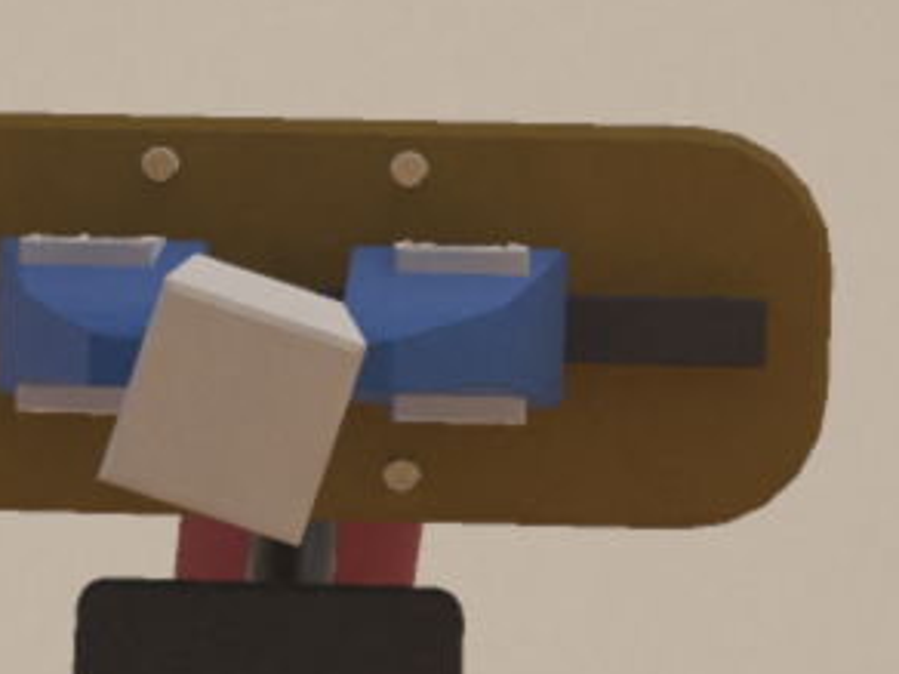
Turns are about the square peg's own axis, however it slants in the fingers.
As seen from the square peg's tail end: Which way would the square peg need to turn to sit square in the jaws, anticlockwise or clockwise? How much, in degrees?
clockwise, 18°
